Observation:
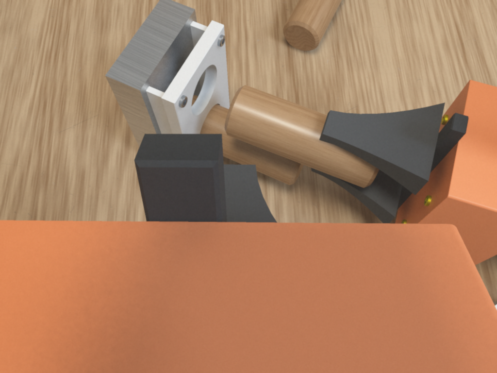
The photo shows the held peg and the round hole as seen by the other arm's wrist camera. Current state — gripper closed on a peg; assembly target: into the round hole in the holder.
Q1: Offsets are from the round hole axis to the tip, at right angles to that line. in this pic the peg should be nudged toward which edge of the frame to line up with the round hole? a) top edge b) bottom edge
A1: a

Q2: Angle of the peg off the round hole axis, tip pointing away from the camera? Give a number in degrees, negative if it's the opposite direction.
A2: -5

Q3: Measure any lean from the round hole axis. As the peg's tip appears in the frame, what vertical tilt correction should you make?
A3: Tip tilted up

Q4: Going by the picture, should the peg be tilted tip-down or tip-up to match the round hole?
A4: tip-up
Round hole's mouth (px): (204, 90)
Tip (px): (233, 109)
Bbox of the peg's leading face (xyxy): [224, 87, 241, 130]
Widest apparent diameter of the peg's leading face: 46 px
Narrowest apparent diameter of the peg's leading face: 8 px
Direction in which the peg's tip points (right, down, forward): [-0.93, -0.37, 0.09]
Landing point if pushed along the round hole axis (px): (199, 94)
